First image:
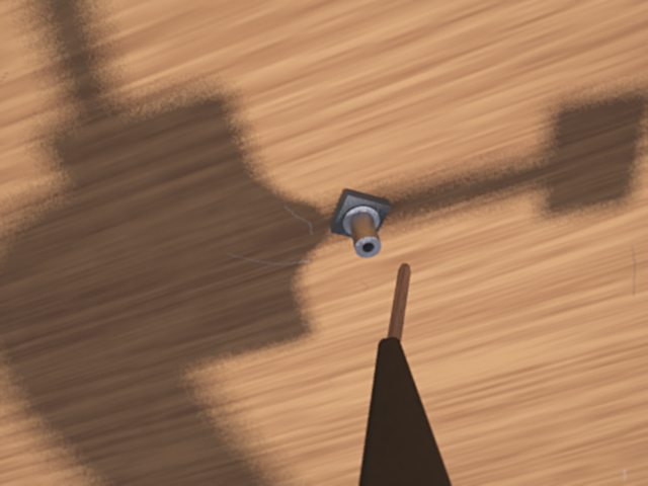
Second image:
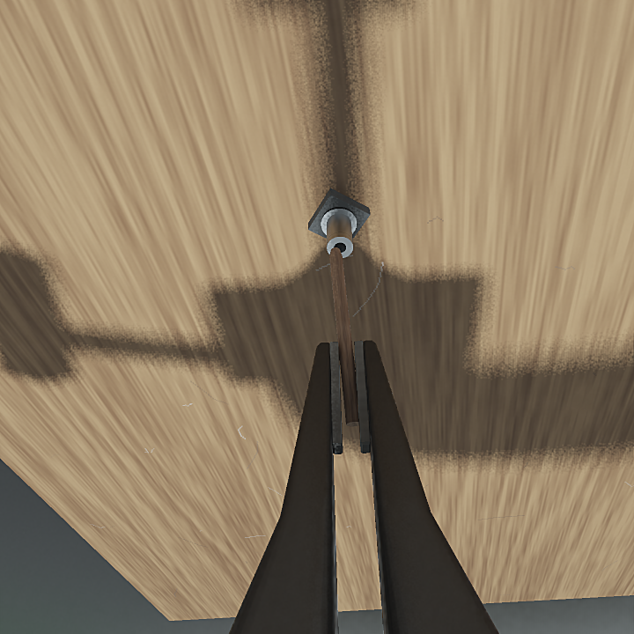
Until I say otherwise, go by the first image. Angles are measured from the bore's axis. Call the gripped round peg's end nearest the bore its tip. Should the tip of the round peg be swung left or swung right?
It should be swung left.
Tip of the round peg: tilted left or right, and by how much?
Right by 19°
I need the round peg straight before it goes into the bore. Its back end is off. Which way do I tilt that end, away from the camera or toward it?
Toward the camera.
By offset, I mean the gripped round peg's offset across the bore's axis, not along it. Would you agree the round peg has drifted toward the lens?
Yes
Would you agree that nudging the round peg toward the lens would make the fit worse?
Yes
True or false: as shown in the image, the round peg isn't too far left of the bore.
True
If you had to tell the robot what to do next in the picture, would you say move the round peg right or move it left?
I'd say move it left.
